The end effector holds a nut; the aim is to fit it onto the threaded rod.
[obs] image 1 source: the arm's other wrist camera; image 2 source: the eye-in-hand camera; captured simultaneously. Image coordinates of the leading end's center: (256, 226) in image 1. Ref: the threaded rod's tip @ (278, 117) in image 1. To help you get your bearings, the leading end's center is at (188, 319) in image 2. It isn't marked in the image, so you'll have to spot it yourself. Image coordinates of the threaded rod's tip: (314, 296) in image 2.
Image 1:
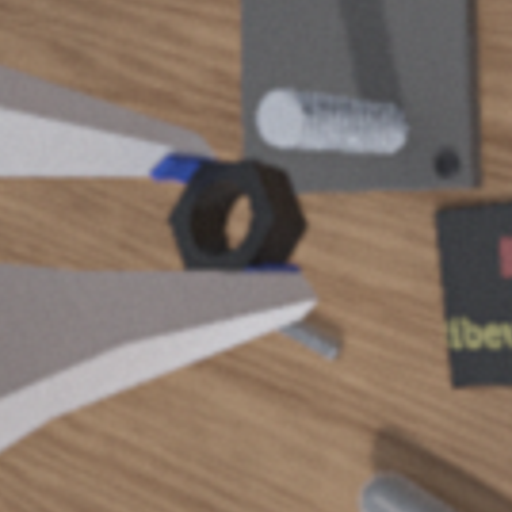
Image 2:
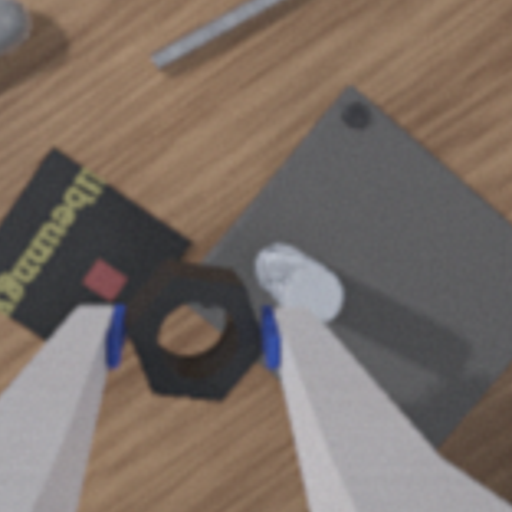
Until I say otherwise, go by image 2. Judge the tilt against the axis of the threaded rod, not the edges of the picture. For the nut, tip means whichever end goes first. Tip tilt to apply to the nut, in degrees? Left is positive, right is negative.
-5°
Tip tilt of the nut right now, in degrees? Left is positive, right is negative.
+5°
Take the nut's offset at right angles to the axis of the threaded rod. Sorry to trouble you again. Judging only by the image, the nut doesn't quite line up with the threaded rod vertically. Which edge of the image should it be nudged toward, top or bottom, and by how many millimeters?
Bottom, 1.3 mm
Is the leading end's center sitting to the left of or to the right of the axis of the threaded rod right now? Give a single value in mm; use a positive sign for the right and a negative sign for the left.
-26.7
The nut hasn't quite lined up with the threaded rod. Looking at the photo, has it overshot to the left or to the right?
It has overshot to the left.
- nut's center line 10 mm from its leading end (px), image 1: (219, 218)
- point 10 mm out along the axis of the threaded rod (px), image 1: (246, 114)
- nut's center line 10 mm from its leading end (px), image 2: (198, 340)
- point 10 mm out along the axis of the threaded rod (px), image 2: (325, 306)
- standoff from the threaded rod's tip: 27.0 mm
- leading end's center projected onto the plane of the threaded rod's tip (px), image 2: (180, 291)
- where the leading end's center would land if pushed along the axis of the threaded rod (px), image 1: (345, 221)
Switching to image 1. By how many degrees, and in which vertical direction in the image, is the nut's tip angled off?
9° down
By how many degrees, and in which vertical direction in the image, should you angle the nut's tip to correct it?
9° up
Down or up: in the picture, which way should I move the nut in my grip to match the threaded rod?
up
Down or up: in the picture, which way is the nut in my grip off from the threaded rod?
down
